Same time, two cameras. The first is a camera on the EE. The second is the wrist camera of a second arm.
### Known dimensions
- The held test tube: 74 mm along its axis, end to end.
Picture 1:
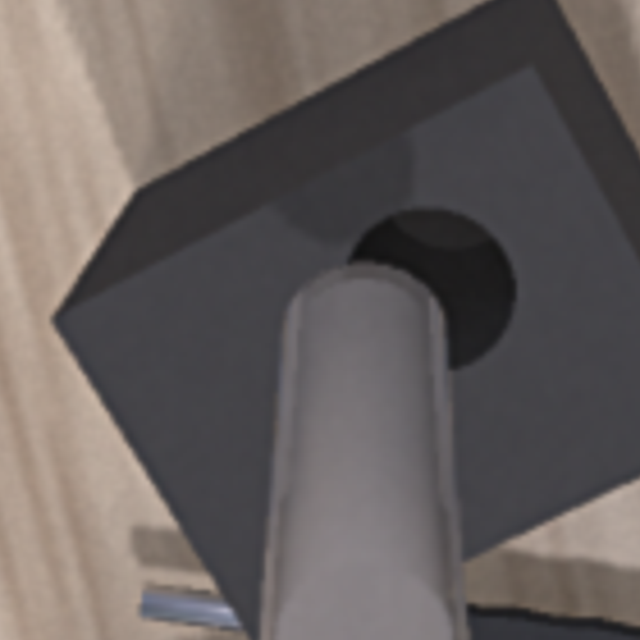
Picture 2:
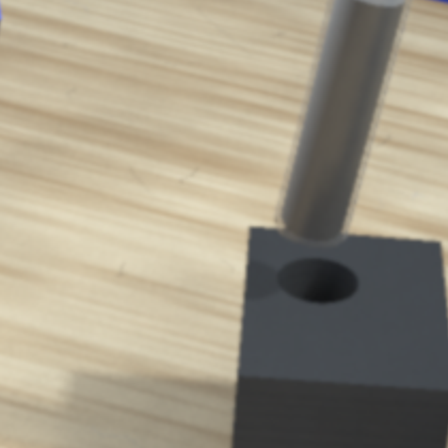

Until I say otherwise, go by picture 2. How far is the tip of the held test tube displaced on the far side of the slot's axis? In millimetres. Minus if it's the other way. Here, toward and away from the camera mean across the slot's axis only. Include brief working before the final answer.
Picture 2: tip at [309, 229], slot at [318, 280]
Picture 1: tip at [364, 333], slot at [428, 291]
Let g be the gap along the axis, d the offset away from picture 2's camera, and s the offset to the right in picture 2
s ≈ -2.2 mm
In picture 2 it looks 7.7 mm out along the axis: 0.84 g + 0.55 d = 7.7
In picture 1 it looks -3.9 mm across the axis (right is positive): 0.8 d + 0.6 s = -3.9
Solving: g = 11.3 mm, d = -3.2 mm
Answer: -3.2
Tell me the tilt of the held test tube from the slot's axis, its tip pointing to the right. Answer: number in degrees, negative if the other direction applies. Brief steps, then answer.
Tip at [309, 229]
30 mm back along its center line: [354, 58]
If it were straight, that would be at [327, 56]
The difference has a component of 26.9 px to the right
At about 6.81 px/mm, that's 26.9 / 6.81 = 4.0 mm
Its back end leans asin(4.0 / 30) = 8° that way, so its tip points to the left
Answer: -8
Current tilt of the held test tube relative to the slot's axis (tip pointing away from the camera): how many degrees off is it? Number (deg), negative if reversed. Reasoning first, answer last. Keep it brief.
Tip at [309, 229]
30 mm back along its center line: [354, 58]
If it were straight, that would be at [327, 56]
The difference has a component of 2.6 px further from the camera
At about 2.96 px/mm, that's 2.6 / 2.96 = 0.9 mm
Its back end leans asin(0.9 / 30) = 2° that way, so its tip points nearer to the camera
Answer: -2
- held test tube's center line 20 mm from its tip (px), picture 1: [364, 464]
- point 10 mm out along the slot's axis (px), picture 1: [420, 334]
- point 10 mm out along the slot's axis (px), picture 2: [323, 227]
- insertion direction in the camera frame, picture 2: [-0.13, 0.85, 0.52]
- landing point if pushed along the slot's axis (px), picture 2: [303, 290]
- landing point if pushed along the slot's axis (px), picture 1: [377, 284]
